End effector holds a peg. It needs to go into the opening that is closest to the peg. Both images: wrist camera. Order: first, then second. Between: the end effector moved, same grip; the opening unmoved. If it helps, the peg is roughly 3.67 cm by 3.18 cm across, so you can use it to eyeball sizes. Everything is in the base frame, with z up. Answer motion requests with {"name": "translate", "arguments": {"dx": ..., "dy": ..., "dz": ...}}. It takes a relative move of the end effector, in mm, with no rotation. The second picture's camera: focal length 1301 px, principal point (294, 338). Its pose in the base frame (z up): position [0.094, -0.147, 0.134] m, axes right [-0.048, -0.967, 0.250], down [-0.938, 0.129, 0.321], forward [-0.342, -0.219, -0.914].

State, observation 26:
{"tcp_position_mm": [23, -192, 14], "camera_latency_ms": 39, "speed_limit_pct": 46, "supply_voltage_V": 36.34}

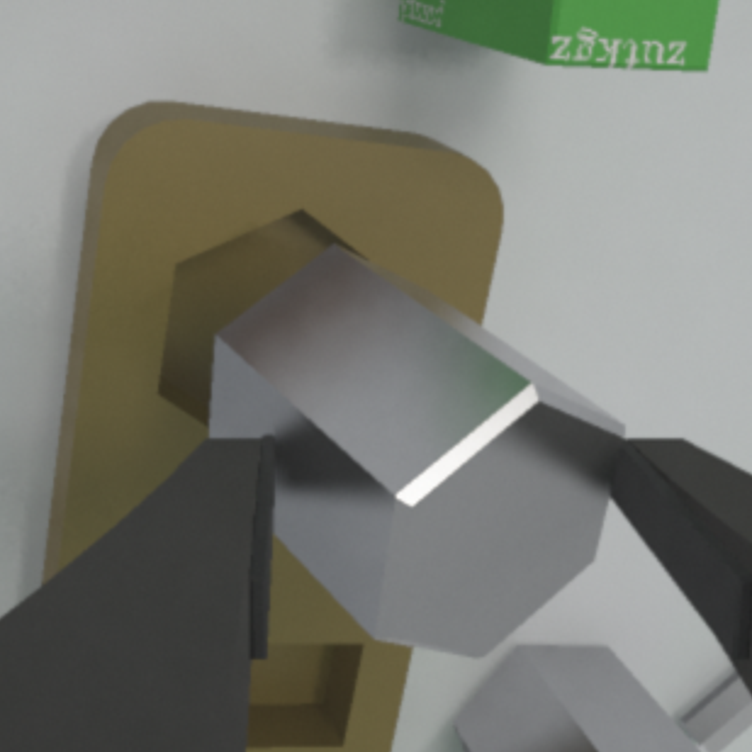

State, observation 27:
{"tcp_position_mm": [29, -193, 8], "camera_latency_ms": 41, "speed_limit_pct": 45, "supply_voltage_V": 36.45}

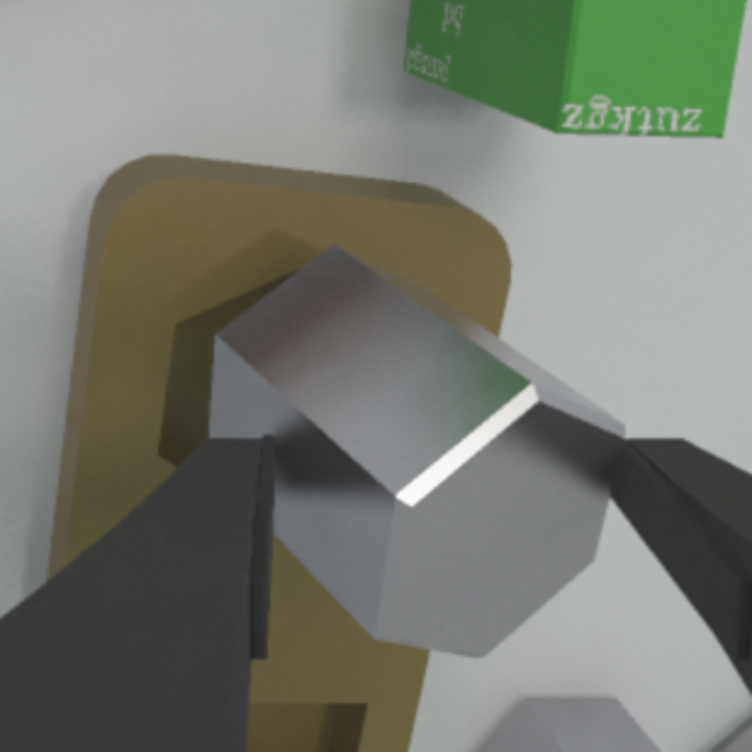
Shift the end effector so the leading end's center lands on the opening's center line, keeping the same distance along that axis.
{"name": "translate", "arguments": {"dx": -8, "dy": 2, "dz": 0}}

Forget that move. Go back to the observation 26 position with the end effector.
{"name": "translate", "arguments": {"dx": -6, "dy": 1, "dz": 6}}
